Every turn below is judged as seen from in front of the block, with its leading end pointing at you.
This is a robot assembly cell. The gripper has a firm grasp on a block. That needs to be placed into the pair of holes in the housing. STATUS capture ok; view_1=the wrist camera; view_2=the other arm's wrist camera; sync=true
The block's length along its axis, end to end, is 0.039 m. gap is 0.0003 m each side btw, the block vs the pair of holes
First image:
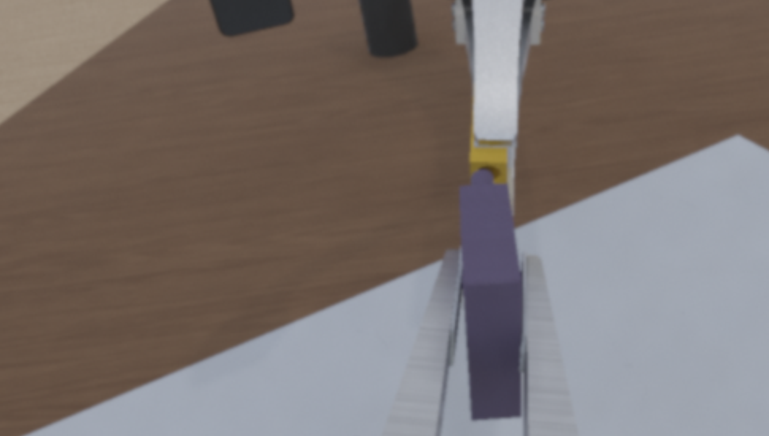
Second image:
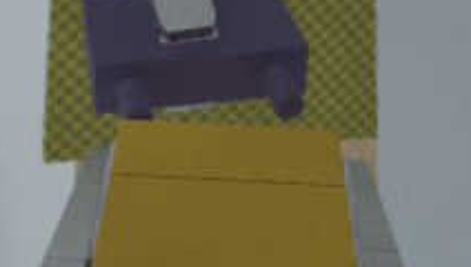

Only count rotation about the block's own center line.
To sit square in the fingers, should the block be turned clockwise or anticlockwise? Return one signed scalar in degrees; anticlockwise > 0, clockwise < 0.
4
